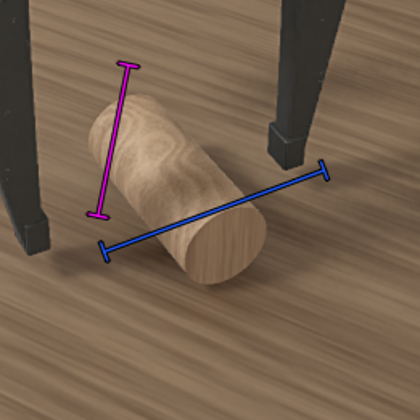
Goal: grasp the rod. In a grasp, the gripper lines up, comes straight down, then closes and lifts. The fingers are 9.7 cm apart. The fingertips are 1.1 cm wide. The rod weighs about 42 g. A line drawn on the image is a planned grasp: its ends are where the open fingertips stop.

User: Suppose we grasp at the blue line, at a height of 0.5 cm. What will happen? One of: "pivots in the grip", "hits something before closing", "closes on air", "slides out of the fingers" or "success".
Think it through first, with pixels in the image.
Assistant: Open fingertips: (104, 251) and (324, 170)
Way in: clear.
The fingers overlap it by 2.9 cm from their tips.
Width at the pads: 3.4 cm
Once gripped, the pads press on it head-on.
Weight: about 42 g
Center of mass: (174, 186), 0.8 cm horizontally from the middle of where it's gripped
The pads can hold that.
Answer: success
